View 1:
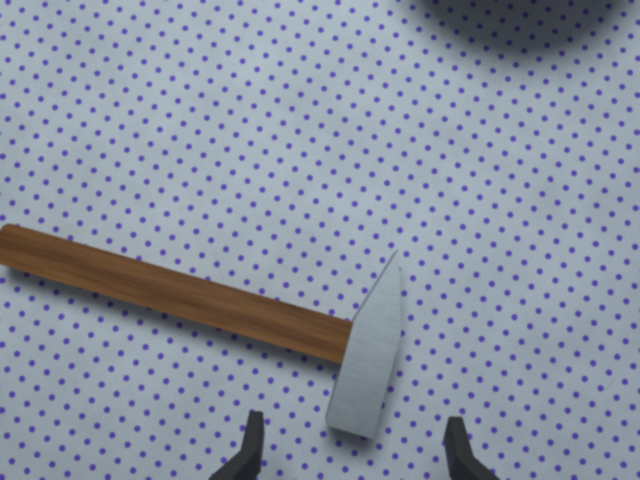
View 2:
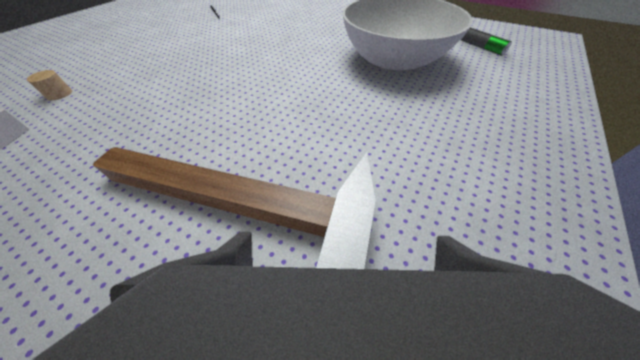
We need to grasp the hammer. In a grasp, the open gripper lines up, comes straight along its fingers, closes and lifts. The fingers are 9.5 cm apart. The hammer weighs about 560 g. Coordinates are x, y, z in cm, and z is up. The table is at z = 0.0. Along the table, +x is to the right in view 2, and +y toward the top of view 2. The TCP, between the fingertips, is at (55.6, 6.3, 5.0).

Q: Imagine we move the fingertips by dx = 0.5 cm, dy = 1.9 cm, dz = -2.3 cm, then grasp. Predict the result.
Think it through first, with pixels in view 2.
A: Open fingertips: (273, 235) and (419, 238)
Their height above the table: 2.7 cm
Way in: clear.
The fingers overlap it by 1.2 cm from their tips.
Width at the pads: 3.1 cm
Once gripped, the pads press on it about 20° from head-on.
Weight: about 560 g
Center of mass: (331, 220)
That's more twist than the pads can resist.
Answer: It swings in the fingers, since they grip too far from its center of mass.

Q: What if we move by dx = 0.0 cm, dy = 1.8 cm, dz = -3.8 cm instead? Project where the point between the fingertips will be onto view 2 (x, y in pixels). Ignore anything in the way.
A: (337, 247)

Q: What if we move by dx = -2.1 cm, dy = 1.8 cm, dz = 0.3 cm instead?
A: (304, 219)

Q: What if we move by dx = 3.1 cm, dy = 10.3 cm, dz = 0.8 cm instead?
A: (376, 116)
